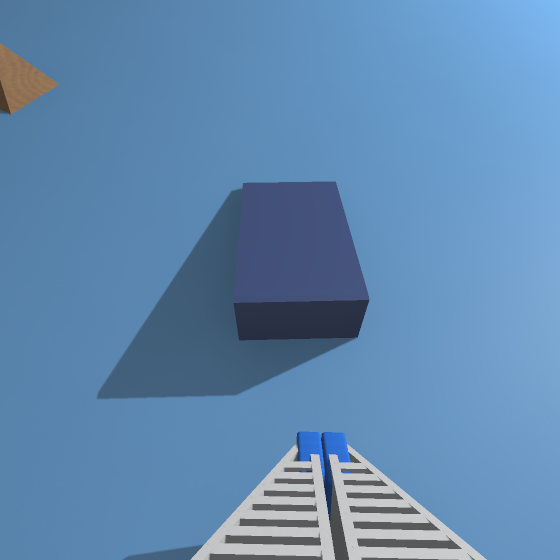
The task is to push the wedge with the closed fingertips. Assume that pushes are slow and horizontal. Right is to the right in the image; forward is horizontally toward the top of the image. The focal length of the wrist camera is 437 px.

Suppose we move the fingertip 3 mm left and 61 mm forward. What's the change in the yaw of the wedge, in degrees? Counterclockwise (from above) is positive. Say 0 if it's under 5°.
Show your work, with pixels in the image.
The push goes from [319, 459] to [300, 267].
In the image, it goes mostly up.
The center of mass is at [295, 260]. Projected to the push's height, it's at [296, 242].
The push's line passes through the center of mass.
Pushing up, through the center of mass, slides it with almost no turn.
Answer: 0

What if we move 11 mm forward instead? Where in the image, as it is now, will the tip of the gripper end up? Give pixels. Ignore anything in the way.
[317, 416]

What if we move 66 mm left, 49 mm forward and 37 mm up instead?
[54, 215]

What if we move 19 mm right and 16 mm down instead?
[382, 474]
